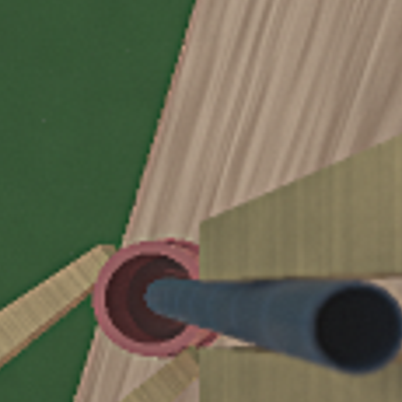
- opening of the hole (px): [150, 298]
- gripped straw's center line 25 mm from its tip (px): [176, 299]
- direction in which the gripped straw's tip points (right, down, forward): [0.11, 0.00, 0.99]
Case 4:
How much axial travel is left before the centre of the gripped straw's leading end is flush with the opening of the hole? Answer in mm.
Unclear from nearly end-on: probably 7 to 37 mm. A side view would settle it.
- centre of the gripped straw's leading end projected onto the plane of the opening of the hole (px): [182, 296]
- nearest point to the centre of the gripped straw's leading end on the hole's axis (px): [129, 298]
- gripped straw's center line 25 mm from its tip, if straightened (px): [145, 297]
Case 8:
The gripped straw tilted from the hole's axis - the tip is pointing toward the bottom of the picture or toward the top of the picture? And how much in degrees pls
1° up
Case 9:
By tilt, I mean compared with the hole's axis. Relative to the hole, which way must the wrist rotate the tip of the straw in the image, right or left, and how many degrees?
Right, 10 degrees
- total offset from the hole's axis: 5.3 mm
